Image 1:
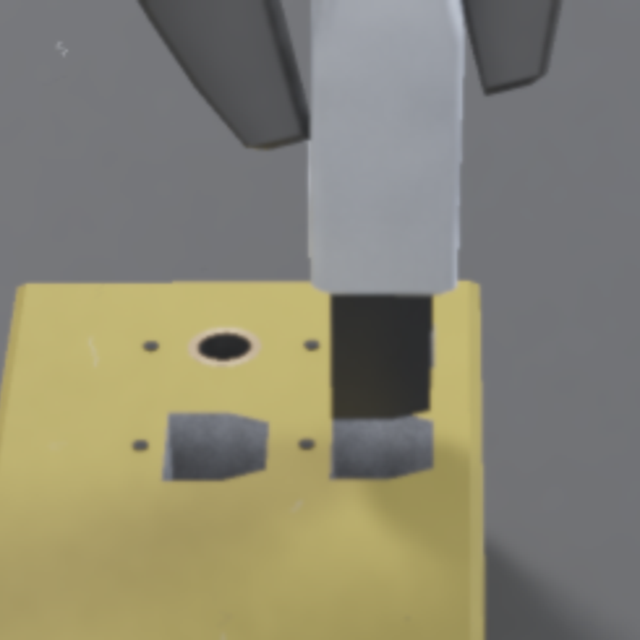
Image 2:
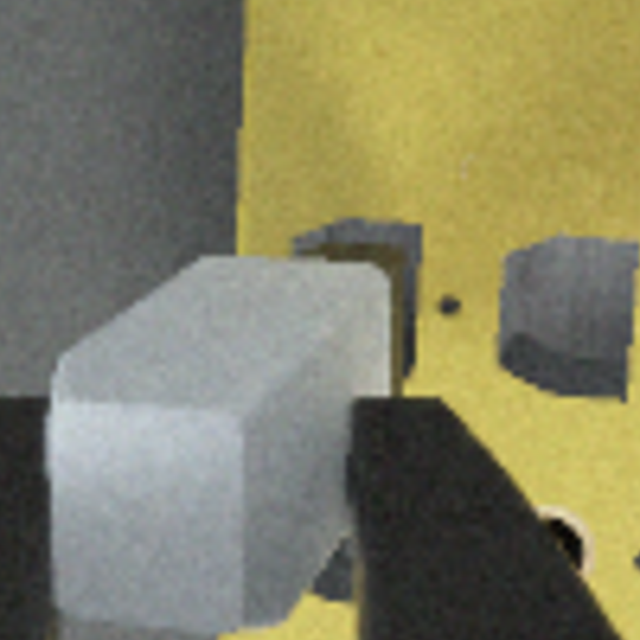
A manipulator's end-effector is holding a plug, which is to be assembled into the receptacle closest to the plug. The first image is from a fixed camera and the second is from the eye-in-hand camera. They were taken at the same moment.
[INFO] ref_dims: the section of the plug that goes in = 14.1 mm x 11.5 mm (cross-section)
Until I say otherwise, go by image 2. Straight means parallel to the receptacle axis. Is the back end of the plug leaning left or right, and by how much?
Left, 3°
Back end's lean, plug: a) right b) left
b
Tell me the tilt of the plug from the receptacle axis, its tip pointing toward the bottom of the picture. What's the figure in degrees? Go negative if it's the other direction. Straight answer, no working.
-3
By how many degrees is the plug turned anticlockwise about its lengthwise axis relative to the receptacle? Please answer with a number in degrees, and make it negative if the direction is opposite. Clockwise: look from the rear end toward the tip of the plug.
+2
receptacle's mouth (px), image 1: (382, 444)
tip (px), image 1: (379, 391)
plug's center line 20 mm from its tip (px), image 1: (382, 237)
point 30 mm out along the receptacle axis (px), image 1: (375, 221)
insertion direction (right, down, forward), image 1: [-0.03, 0.79, 0.61]
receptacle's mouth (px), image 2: (353, 297)
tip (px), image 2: (340, 320)
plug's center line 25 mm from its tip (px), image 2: (265, 396)
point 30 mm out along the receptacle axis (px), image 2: (284, 366)
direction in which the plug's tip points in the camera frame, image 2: [0.27, -0.23, 0.93]
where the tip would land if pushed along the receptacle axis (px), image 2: (354, 306)
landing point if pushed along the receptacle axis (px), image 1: (381, 441)
